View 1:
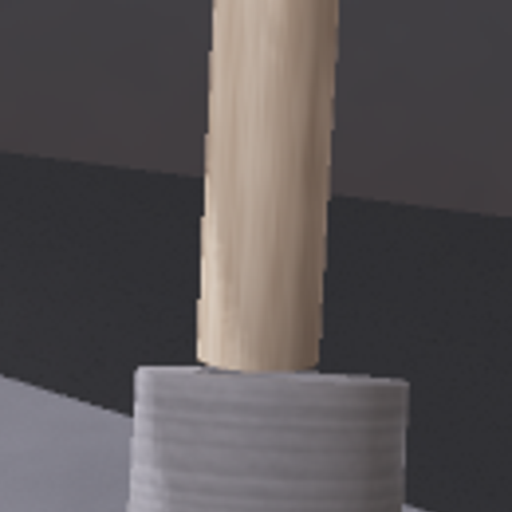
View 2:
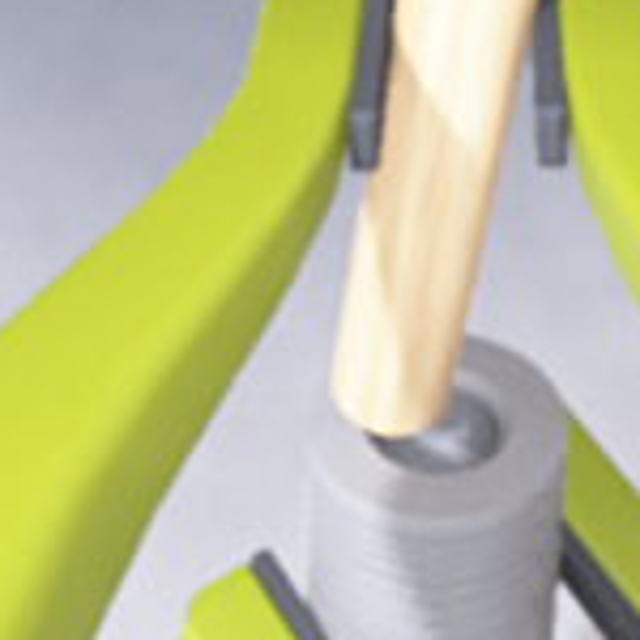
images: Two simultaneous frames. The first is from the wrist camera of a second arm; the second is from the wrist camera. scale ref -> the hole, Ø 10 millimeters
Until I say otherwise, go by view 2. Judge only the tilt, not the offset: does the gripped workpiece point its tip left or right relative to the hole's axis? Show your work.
Tip at (391, 384)
30 mm back along its center line: (447, 99)
If it were straight, that would be at (398, 58)
The difference has a component of 49.5 px right
At about 13.65 px/mm, that's 49.5 / 13.65 = 3.6 mm
Its back end leans asin(3.6 / 30) = 7° that way, so its tip points left
Final answer: left

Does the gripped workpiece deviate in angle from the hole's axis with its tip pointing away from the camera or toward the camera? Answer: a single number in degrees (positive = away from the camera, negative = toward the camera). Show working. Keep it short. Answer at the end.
If it were straight, the gripped workpiece would be seen about 49° from end-on
It's seen about 41° from end-on
Its back end leans 49 - 41 = 8° toward the camera, so its tip points away from the camera
Final answer: 8

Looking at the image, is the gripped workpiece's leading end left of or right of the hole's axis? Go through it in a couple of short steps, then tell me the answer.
Tip at (391, 384), hole at (437, 418)
Gap along the axis ≈ 1.1 mm
Pushed straight in, it lands at (391, 394)
Its miss has a component of 46.5 px left
Scale that way ≈ 12.62 px/mm
Offset = 46.5 / 12.62 = 3.7 mm
Final answer: left

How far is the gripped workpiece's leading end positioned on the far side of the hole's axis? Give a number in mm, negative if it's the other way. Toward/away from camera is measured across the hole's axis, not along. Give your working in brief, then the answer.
View 2: tip at (391, 384), hole at (437, 418)
View 1: tip at (257, 358), hole at (273, 374)
Let g be the gap along the axis, d the offset away from view 2's camera, and s the offset to the right in view 2
s ≈ -3.7 mm
In view 2 it looks 2.5 mm out along the axis: 0.75 g + 0.67 d + 0.01 s = 2.5
In view 1 it looks 1.2 mm out along the axis: 1.0 g + 0.03 d - 0.02 s = 1.2
Solving: g = 1.0 mm, d = 2.6 mm
Final answer: 2.6
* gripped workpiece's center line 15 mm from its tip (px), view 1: (267, 167)
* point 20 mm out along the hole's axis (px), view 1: (287, 112)
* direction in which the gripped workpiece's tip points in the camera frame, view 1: [-0.06, 0.99, 0.13]
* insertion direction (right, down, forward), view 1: [-0.05, 1.00, -0.07]
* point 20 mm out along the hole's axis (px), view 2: (444, 204)
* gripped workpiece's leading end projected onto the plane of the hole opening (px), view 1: (257, 372)

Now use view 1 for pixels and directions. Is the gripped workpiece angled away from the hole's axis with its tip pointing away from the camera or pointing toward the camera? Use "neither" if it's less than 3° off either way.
away

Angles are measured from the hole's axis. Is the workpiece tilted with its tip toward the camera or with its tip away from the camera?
It's tilted 11° with its tip away from the camera.
